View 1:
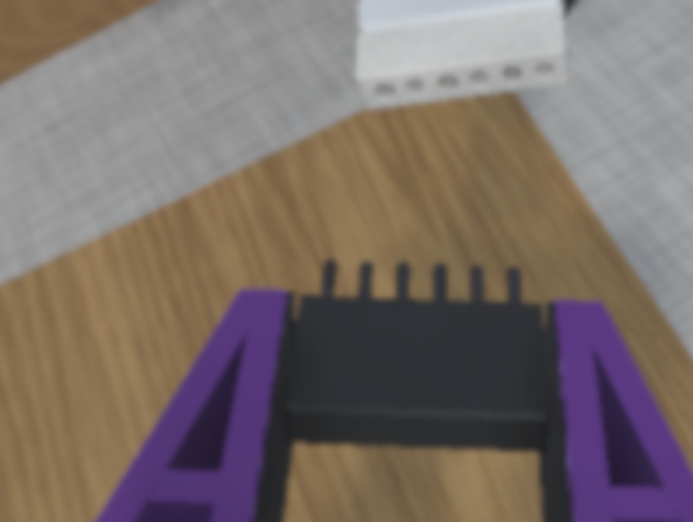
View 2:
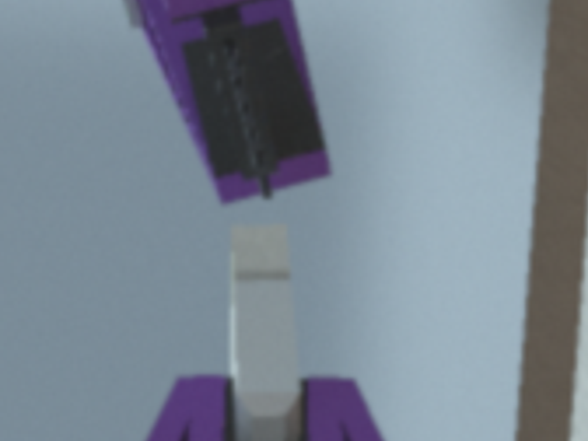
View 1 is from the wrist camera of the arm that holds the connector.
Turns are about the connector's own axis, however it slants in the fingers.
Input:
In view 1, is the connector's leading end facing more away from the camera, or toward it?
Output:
Away
